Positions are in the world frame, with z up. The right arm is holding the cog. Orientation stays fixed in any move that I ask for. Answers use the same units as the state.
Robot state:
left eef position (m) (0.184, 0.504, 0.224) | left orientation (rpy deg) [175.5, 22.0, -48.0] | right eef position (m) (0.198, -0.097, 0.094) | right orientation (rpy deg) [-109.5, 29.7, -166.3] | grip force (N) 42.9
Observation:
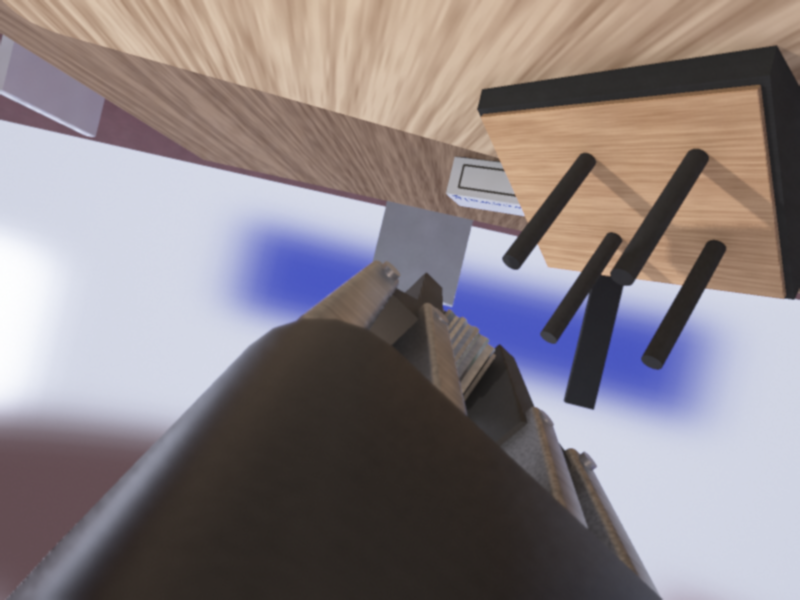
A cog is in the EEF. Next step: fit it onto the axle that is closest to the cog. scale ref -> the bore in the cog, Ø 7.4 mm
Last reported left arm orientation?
[175.5, 22.0, -48.0]

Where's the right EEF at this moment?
(0.198, -0.097, 0.094)

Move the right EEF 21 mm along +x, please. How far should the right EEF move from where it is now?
(0.021, 0.000, 0.000)
